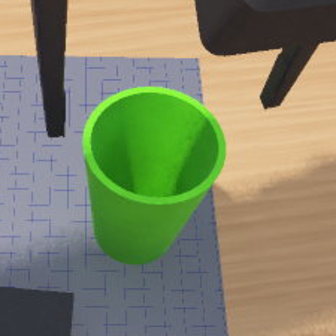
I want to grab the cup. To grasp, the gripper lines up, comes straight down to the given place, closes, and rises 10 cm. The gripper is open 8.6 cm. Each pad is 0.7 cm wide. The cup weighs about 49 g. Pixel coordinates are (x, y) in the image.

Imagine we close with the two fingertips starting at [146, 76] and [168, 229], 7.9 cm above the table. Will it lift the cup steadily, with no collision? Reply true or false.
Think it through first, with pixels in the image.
Way in: clear.
The fingers overlap it by 0.4 cm from their tips.
Width at the pads: 6.5 cm
Once gripped, the pads press on it head-on.
Weight: about 49 g
Center of mass: [142, 192], 0.5 cm horizontally from the middle of where it's gripped
The pads can hold that.
Answer: true
